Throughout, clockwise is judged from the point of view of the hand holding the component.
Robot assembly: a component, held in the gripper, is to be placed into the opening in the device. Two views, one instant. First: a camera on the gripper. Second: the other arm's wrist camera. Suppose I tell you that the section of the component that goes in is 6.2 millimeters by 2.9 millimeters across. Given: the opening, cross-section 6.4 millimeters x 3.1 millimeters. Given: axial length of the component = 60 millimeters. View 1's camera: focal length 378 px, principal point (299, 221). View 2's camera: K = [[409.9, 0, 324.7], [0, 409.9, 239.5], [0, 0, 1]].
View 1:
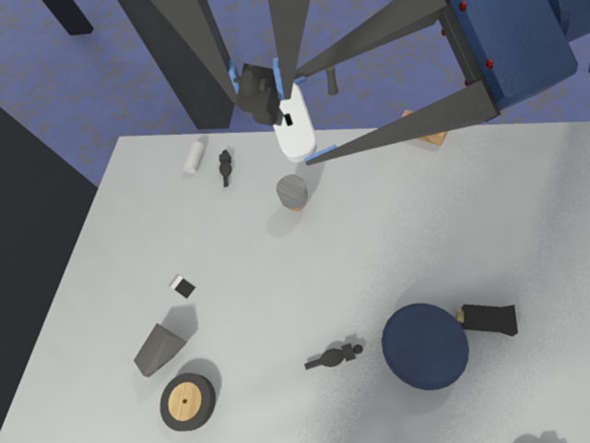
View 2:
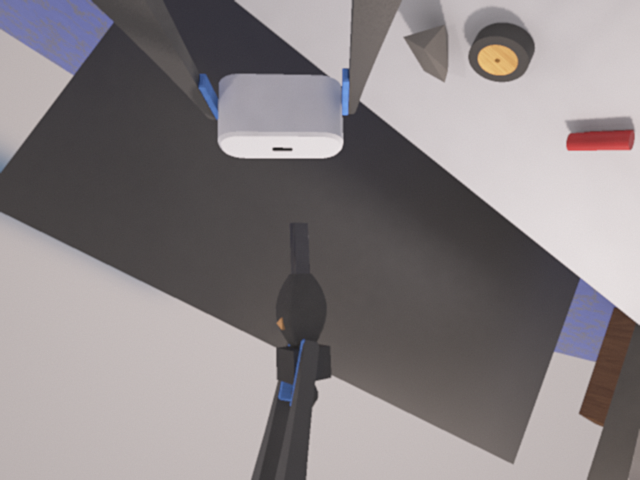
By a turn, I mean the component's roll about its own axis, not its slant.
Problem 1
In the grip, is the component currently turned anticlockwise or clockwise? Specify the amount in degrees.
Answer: Clockwise, 16°
